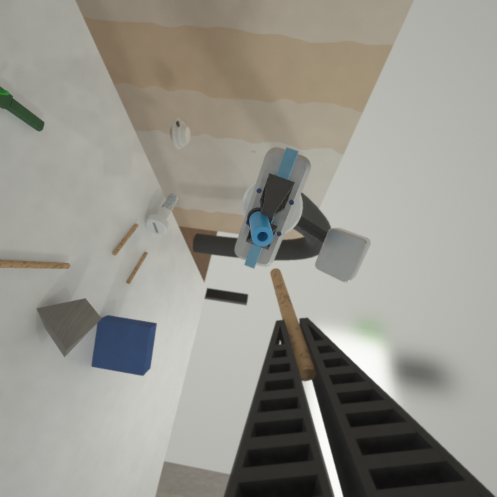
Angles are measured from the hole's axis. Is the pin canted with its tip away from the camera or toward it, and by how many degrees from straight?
Tip away from the camera, 4°

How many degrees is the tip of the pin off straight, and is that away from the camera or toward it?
4°, away from the camera

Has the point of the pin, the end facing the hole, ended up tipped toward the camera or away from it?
Away from it

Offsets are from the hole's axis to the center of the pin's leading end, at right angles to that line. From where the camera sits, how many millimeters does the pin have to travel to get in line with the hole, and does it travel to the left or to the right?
2.3 mm, to the left

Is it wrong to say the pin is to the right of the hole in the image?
No

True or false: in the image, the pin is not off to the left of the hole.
True

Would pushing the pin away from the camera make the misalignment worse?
Yes

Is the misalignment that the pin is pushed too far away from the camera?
Yes
